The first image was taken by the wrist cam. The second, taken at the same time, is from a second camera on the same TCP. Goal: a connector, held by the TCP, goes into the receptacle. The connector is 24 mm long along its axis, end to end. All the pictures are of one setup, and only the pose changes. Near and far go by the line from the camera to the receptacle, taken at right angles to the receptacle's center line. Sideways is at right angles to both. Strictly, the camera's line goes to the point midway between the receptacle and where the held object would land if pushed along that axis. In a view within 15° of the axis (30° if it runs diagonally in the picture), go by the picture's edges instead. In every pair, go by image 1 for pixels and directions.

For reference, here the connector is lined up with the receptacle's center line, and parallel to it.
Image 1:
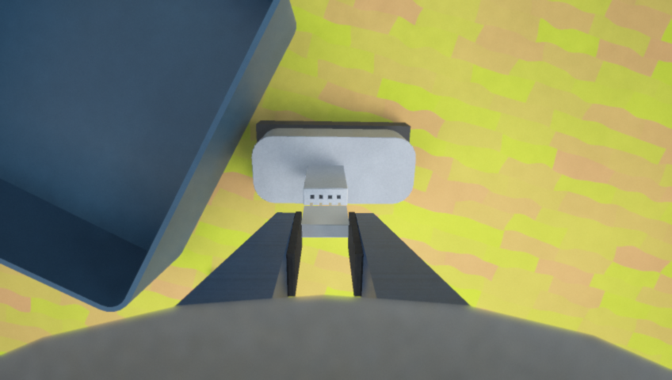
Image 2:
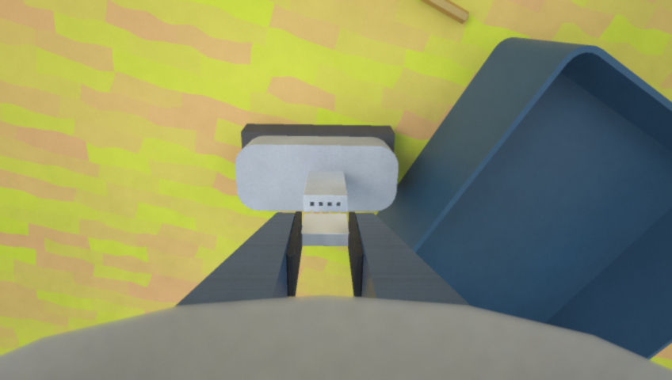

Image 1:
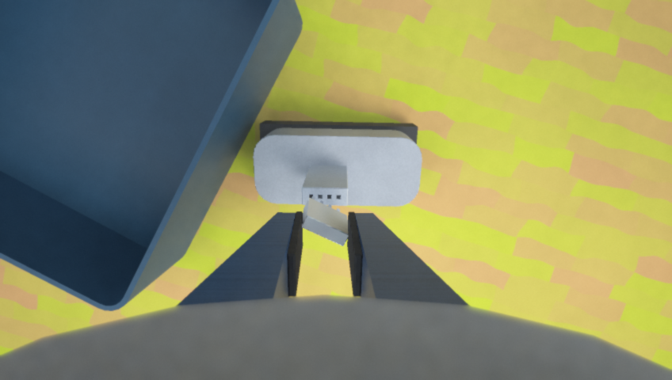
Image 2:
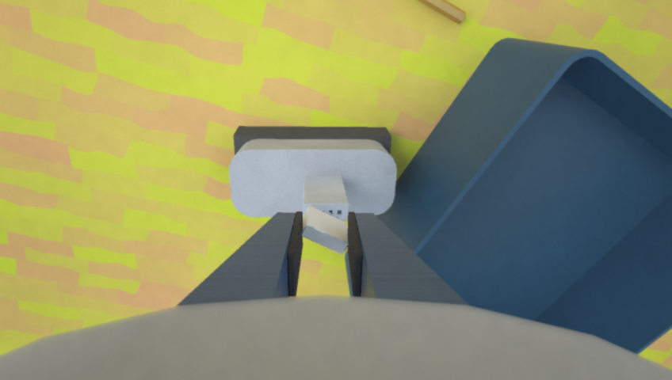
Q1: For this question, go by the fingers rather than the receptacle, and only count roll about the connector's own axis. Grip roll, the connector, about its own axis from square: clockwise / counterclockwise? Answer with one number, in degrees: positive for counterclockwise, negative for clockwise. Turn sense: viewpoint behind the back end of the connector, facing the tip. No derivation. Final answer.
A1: -26
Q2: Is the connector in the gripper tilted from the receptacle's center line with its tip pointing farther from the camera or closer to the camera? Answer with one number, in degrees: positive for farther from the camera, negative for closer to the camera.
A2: -1
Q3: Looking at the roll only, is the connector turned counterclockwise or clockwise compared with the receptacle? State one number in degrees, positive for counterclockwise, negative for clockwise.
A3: -26
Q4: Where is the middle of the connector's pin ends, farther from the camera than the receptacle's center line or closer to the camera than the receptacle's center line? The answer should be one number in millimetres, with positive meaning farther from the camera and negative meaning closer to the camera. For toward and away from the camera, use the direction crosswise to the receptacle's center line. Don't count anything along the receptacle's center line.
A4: 2
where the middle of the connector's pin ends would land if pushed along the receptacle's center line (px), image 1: (325,201)
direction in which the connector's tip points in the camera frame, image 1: [-0.02, -0.32, 0.95]

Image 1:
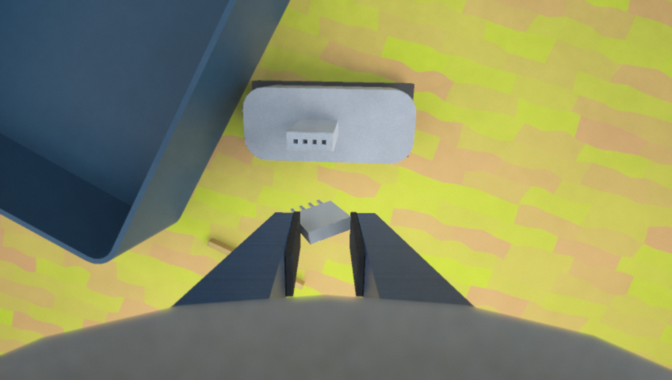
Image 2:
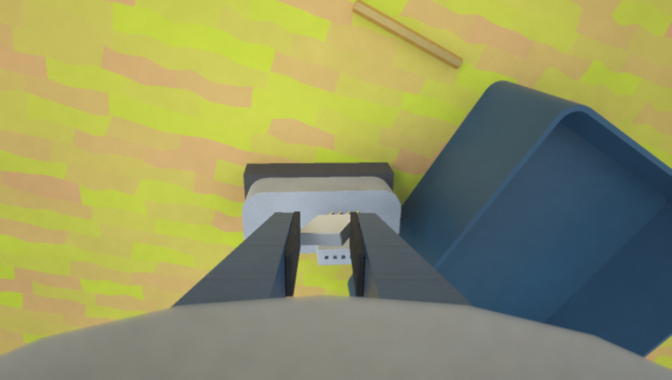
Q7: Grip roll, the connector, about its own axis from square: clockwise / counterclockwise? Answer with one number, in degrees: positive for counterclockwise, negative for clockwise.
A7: 11
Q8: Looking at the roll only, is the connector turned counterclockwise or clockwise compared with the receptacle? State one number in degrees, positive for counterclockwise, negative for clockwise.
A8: 11
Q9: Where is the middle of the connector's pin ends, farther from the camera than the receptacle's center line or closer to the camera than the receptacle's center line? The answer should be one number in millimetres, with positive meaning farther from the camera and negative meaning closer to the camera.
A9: 21
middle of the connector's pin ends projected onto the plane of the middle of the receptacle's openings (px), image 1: (307,199)
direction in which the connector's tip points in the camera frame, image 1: [-0.41, -0.29, 0.86]
